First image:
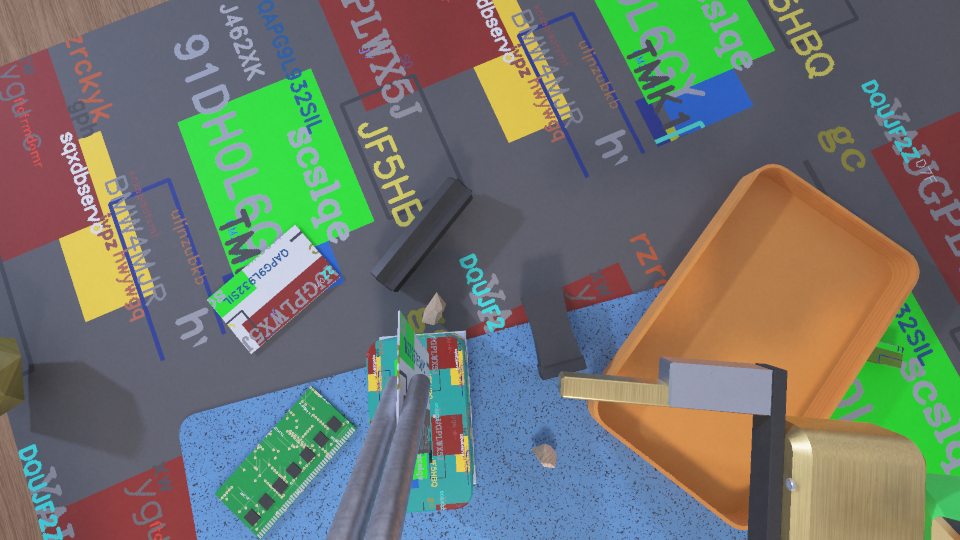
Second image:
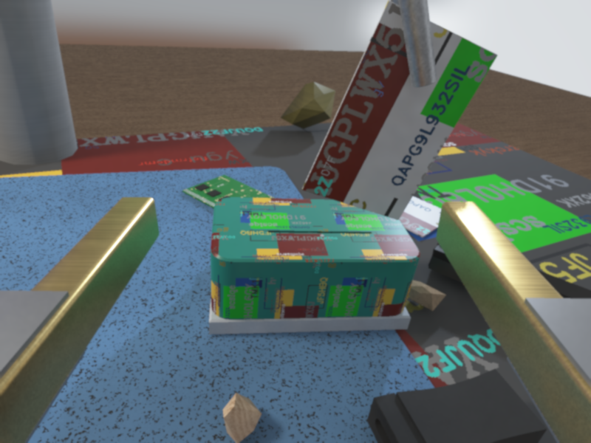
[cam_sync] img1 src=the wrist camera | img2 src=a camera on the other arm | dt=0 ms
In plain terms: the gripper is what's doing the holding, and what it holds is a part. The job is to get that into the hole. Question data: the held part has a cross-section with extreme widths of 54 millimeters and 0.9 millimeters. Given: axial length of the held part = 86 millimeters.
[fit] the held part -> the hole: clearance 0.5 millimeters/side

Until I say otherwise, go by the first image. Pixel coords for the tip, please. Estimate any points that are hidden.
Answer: (429, 401)

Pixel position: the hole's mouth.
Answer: (428, 416)

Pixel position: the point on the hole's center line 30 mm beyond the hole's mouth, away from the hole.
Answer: (421, 430)

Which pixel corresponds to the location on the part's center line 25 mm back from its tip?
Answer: (422, 396)

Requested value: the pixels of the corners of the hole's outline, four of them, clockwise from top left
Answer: (424, 372), (427, 371), (432, 462), (429, 462)

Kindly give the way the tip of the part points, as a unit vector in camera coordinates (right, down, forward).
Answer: [0.02, 0.40, 0.92]

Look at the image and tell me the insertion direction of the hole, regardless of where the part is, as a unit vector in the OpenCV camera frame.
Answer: [0.01, 0.11, 0.99]

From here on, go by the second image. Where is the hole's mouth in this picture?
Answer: (320, 232)

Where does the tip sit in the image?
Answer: (351, 205)

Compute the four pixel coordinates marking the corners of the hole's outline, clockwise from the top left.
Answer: (268, 230), (370, 231), (371, 233), (269, 232)

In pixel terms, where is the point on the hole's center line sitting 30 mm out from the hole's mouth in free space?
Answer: (328, 179)

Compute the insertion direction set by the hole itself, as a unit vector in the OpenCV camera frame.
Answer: [-0.10, 0.86, 0.50]

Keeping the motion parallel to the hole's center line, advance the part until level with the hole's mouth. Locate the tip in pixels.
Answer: (346, 236)

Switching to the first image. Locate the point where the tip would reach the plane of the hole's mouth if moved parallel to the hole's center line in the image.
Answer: (432, 395)

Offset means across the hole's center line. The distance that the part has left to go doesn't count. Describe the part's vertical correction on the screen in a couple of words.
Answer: Move it down

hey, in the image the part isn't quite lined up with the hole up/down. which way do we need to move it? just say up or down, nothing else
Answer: down

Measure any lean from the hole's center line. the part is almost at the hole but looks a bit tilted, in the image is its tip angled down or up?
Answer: its tip is angled down.

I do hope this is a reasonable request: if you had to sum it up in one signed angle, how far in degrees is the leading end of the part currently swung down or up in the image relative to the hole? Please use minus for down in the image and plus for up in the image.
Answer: -17°

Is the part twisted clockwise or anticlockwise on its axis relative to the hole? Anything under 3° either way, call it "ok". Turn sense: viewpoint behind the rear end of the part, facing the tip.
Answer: ok
